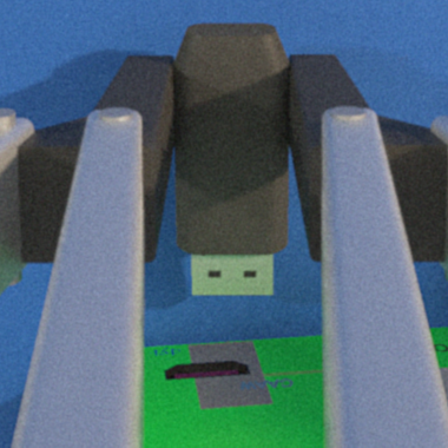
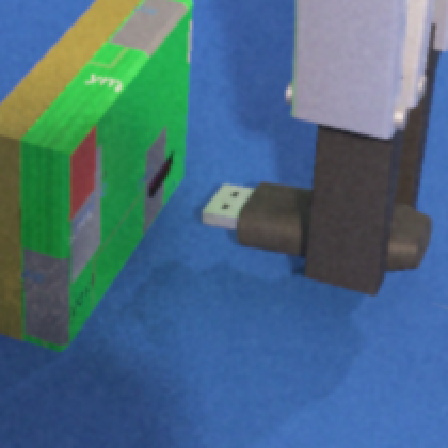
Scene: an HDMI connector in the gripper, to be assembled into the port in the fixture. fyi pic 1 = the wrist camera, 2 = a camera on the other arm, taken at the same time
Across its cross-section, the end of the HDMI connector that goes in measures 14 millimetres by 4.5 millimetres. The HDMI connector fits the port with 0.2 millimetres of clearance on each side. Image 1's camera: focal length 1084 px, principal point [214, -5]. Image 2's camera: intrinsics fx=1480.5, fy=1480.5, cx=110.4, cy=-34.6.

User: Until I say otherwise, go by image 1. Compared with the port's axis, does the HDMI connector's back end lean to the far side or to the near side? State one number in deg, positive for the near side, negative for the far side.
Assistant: 7
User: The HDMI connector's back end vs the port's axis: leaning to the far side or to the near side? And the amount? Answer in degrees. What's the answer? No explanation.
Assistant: Near side, 7°
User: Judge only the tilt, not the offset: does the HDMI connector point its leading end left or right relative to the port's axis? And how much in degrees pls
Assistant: 0°
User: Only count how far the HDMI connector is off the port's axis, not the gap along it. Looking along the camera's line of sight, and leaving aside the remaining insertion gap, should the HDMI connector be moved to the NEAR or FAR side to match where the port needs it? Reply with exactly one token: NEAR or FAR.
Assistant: NEAR
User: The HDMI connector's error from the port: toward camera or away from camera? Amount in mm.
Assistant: Away from camera, 1 mm.
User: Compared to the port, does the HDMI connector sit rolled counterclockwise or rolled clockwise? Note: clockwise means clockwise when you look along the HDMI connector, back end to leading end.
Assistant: Clockwise
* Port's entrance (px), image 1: [206, 369]
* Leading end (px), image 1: [232, 289]
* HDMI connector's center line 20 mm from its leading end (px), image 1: [231, 184]
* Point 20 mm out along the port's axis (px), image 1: [204, 262]
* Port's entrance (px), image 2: [160, 177]
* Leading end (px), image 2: [212, 206]
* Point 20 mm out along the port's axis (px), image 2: [242, 199]
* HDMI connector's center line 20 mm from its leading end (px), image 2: [297, 221]
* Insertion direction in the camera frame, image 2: [-0.91, -0.21, 0.35]
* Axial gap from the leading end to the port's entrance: 15 mm
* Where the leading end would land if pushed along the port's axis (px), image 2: [152, 189]
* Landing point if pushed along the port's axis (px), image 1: [233, 367]
